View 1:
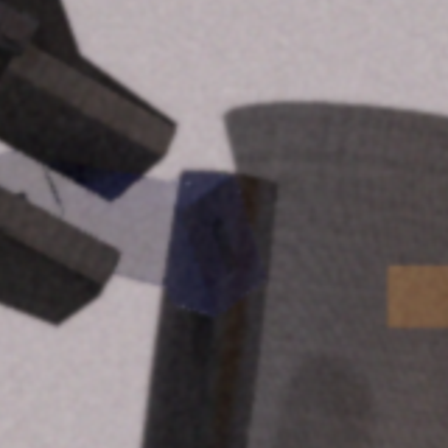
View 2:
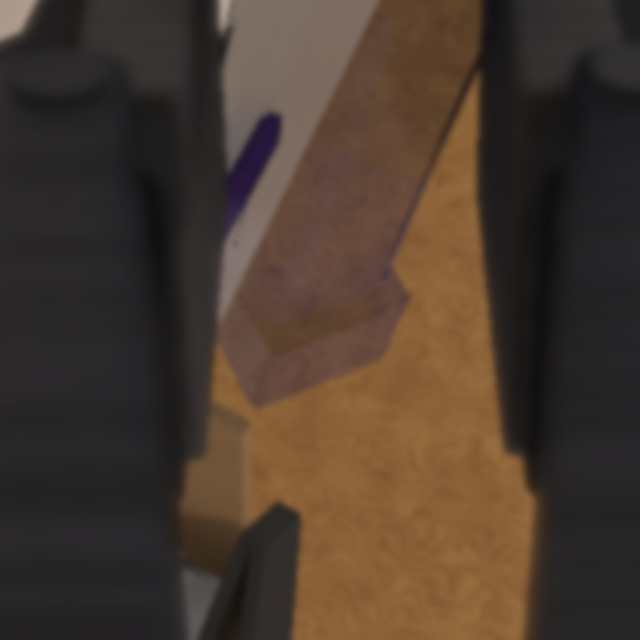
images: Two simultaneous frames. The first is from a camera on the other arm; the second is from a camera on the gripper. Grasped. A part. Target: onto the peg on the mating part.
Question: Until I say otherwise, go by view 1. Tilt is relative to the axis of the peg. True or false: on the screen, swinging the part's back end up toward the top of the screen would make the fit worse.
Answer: True
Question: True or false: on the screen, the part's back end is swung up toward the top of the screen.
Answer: True
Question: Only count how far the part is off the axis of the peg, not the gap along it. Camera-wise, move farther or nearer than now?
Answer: Farther
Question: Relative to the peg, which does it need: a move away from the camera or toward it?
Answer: away
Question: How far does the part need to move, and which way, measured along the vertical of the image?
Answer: 7 mm toward the bottom
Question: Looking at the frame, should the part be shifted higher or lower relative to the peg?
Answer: Lower
